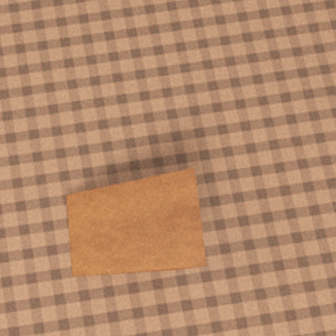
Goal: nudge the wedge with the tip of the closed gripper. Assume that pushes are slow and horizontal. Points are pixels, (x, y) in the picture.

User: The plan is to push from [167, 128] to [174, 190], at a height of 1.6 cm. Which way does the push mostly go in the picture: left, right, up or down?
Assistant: down

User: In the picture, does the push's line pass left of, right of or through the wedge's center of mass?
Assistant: Right of it

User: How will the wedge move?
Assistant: It slides, and turns clockwise by about 35° (seen from above).
